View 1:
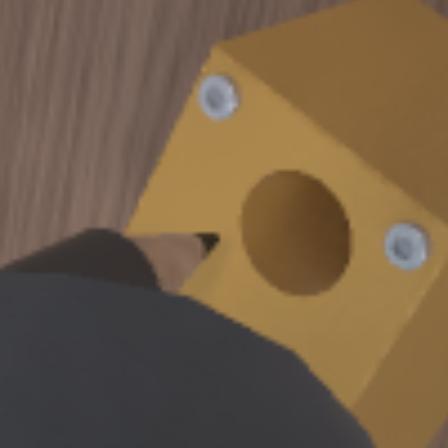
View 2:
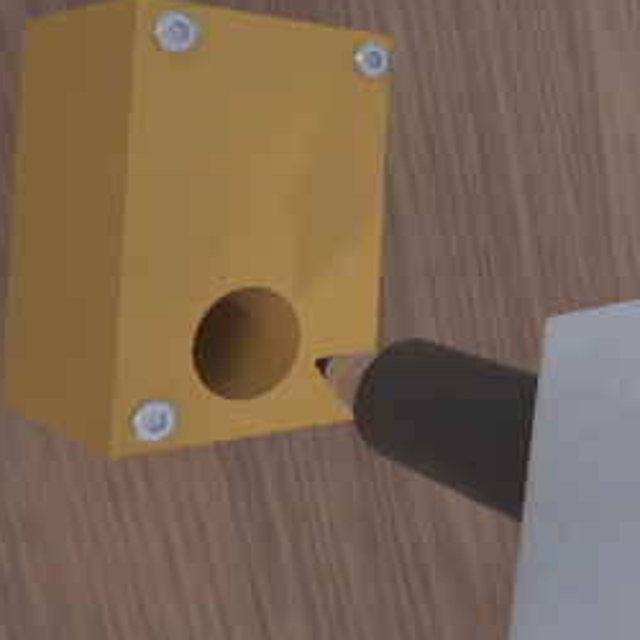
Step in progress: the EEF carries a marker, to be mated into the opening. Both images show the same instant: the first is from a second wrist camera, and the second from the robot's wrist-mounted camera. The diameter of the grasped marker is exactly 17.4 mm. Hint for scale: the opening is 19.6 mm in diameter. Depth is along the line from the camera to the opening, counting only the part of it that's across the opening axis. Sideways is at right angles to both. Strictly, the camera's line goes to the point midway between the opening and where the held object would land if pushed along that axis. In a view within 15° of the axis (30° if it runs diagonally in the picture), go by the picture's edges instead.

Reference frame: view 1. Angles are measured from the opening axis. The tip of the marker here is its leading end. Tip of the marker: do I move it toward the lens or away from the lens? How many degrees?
Toward the lens, 3.9°

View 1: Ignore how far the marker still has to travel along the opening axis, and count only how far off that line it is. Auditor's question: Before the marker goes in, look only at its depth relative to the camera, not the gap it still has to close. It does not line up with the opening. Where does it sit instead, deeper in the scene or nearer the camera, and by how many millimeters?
Deeper in the scene, 0.8 mm

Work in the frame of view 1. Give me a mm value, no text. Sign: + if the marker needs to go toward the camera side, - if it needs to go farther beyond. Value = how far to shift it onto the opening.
0.8

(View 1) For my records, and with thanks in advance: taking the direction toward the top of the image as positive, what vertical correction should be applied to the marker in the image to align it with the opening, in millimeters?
-4.1 mm
